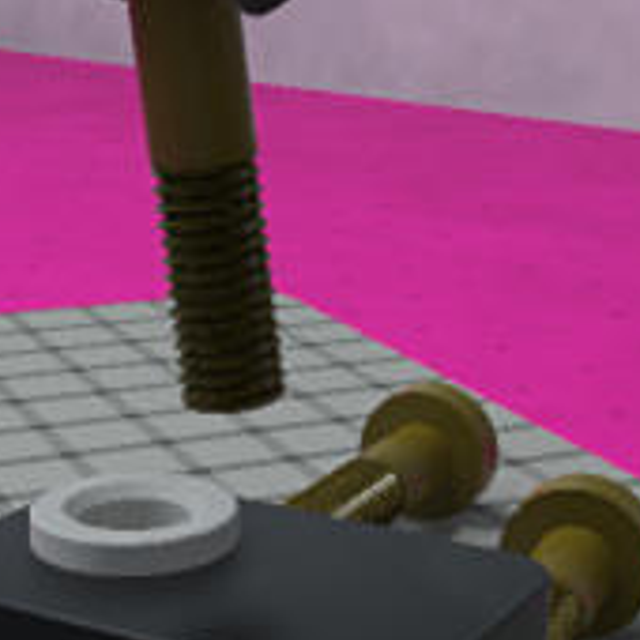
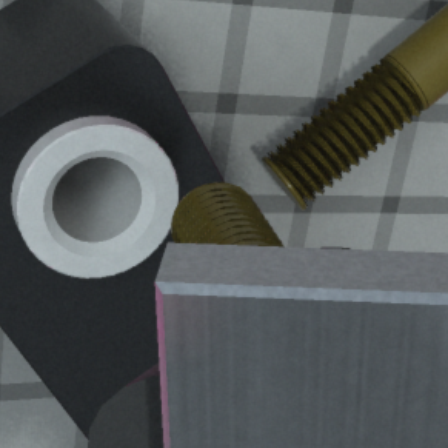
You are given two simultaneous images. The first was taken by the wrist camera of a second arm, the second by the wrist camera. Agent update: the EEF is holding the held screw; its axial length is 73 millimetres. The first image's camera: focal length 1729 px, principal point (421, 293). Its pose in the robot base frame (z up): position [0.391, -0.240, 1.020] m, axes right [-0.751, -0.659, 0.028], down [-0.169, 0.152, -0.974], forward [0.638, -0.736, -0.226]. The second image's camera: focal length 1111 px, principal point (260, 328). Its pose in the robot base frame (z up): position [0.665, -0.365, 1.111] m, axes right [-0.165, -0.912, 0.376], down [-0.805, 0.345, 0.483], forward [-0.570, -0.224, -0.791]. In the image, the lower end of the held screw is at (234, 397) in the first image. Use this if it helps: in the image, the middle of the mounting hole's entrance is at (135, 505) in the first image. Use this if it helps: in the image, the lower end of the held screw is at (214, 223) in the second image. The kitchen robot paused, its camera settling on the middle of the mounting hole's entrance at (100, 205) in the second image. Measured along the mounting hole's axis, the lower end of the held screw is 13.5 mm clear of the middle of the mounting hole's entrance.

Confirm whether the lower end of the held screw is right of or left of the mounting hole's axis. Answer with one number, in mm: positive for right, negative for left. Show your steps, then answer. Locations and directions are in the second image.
Tip at (214, 223), mounting hole at (100, 205)
Gap along the axis ≈ 13.5 mm
Pushed straight in, it lands at (188, 193)
Its miss has a component of 89.1 px right
Scale that way ≈ 5.41 px/mm
Offset = 89.1 / 5.41 = 16.5 mm
Answer: 16.5

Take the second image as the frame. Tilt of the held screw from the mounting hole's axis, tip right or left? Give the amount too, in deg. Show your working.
Tip at (214, 223)
10 mm back along its center line: (227, 247)
If it were straight, that would be at (234, 247)
The difference has a component of 7.1 px left
At about 5.75 px/mm, that's 7.1 / 5.75 = 1.2 mm
Its tail end leans asin(1.2 / 10) = 7° that way, so its tip points right
Answer: right, 7 deg

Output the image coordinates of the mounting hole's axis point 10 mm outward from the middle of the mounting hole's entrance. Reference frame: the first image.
(134, 438)

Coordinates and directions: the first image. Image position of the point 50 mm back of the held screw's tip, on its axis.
(191, 60)

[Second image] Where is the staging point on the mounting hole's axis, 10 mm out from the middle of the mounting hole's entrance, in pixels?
(116, 228)

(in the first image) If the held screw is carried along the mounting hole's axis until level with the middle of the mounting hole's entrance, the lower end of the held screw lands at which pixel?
(234, 484)
